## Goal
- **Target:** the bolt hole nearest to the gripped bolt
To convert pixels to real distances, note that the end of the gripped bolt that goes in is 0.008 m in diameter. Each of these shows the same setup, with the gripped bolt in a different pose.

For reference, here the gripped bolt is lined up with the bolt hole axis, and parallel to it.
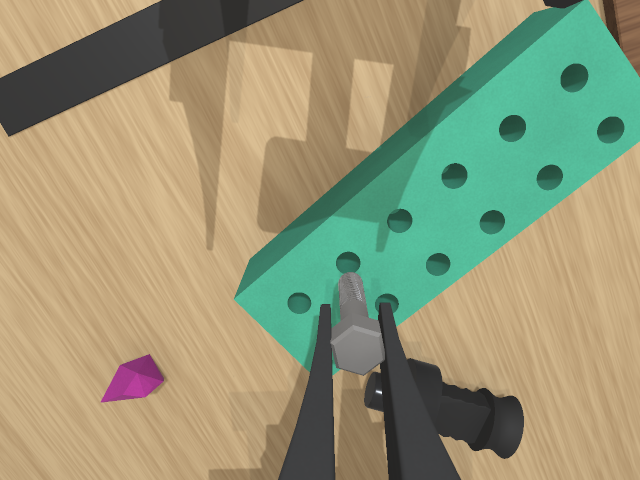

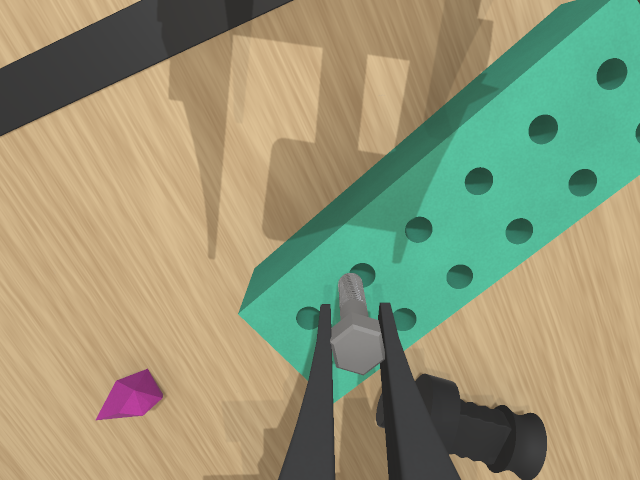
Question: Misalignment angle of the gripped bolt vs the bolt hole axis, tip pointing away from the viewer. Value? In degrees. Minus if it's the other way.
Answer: 1
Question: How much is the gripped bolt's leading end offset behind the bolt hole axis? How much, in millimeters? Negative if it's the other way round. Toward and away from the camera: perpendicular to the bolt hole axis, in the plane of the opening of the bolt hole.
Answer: 1

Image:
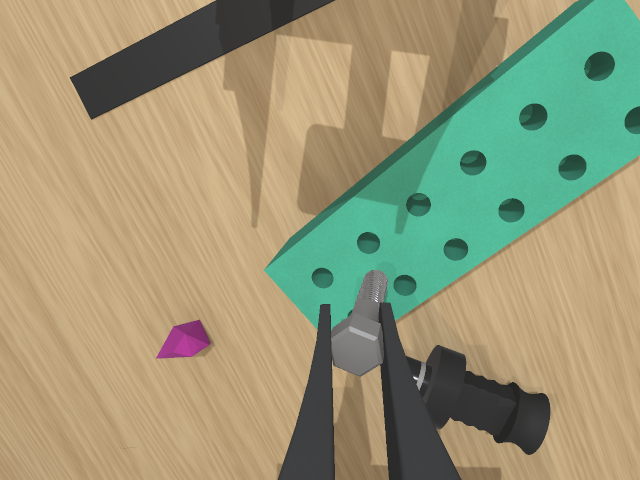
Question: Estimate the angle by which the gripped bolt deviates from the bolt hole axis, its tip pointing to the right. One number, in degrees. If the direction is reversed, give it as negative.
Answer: 1
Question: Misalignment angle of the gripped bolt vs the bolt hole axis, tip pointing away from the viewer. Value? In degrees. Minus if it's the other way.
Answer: -3
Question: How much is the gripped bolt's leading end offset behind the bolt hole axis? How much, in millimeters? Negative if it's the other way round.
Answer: 1

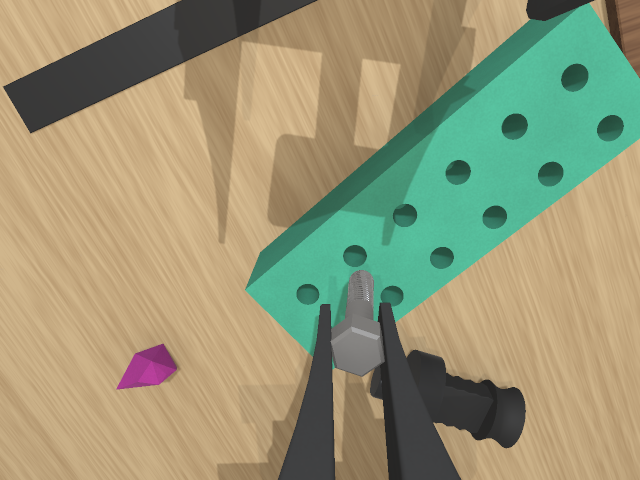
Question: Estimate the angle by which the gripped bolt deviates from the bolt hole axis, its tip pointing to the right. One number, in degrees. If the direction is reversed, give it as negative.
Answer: 4
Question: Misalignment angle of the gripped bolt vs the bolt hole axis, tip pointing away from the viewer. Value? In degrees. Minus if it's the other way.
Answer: -1
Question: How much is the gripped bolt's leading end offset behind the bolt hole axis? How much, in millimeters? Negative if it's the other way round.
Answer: -1

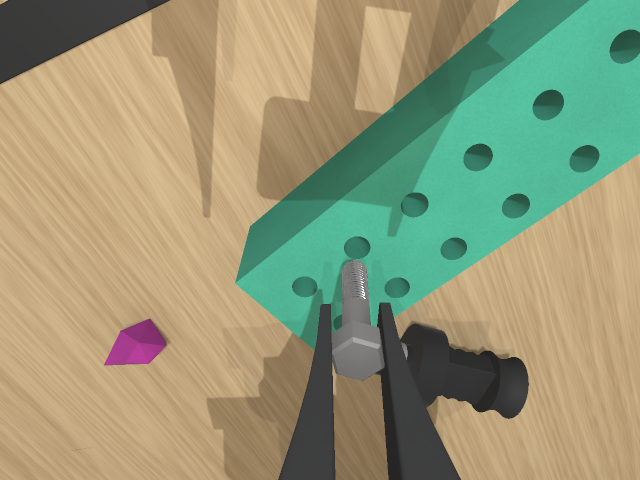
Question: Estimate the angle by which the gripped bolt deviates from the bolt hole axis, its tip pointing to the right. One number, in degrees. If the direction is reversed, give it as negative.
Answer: 2
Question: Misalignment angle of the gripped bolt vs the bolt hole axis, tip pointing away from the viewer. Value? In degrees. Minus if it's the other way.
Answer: 2
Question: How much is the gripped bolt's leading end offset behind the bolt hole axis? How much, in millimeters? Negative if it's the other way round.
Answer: 3

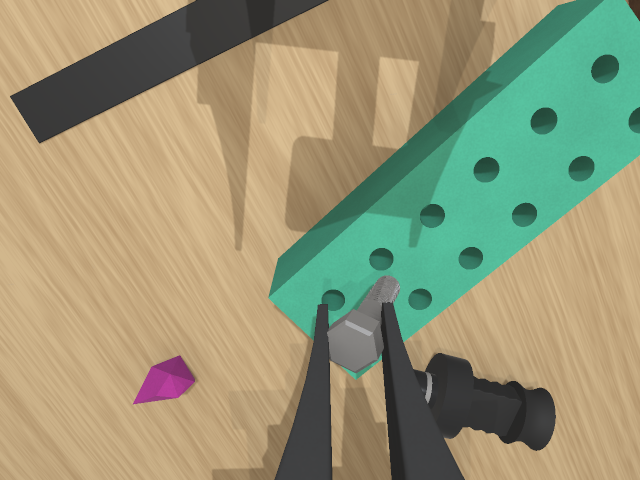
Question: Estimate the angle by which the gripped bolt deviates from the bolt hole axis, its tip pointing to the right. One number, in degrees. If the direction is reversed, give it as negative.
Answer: 18
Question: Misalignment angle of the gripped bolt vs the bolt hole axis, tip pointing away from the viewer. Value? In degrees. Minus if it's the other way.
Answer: 8
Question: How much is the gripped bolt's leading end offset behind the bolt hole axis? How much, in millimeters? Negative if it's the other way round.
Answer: 1
